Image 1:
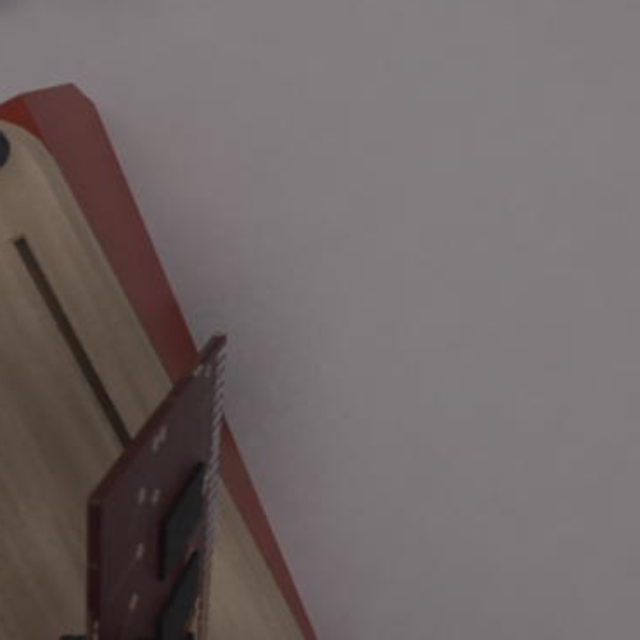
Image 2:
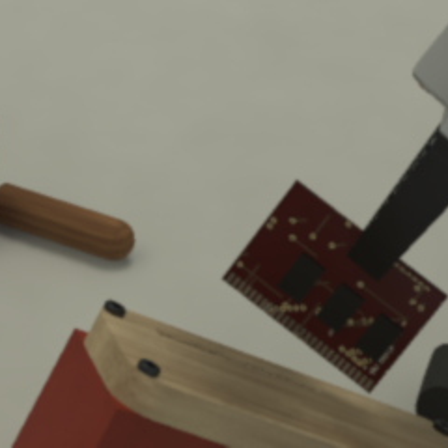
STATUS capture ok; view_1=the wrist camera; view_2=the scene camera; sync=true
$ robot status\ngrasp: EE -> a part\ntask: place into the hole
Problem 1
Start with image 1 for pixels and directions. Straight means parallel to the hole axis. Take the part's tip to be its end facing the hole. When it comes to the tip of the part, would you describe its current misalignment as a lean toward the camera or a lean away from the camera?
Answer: Toward
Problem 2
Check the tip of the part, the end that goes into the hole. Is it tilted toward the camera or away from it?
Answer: Toward the camera
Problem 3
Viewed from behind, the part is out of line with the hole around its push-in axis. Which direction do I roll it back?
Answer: Counterclockwise
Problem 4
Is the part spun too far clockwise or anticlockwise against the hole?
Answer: clockwise
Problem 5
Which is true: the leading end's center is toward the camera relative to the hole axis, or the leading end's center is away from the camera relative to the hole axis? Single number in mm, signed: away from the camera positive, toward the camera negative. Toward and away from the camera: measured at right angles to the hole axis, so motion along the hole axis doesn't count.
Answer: 7.5
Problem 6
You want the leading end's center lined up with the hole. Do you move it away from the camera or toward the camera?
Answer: Toward
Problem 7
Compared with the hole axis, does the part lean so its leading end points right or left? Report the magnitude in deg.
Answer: Right, 14°
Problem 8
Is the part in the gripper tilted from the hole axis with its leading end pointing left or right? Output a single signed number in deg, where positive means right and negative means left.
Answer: 14
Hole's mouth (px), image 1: x=100, y=396
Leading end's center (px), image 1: x=210, y=500
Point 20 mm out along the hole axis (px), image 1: x=77, y=452
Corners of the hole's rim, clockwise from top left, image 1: x=12, y=245, x=23, y=240, x=184, y=540, x=173, y=545
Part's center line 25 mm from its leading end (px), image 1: x=145, y=617
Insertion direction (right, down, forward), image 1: [0.07, -0.19, 0.98]
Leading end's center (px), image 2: x=295, y=335
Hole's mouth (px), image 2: x=239, y=361
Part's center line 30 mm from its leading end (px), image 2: x=351, y=263
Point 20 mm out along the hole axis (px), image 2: x=272, y=300
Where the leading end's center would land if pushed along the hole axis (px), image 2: x=280, y=363
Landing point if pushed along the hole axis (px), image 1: x=213, y=471
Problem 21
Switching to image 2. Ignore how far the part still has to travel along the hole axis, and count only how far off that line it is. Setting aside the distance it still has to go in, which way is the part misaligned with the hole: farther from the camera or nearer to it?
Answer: Farther
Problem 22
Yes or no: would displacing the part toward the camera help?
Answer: Yes
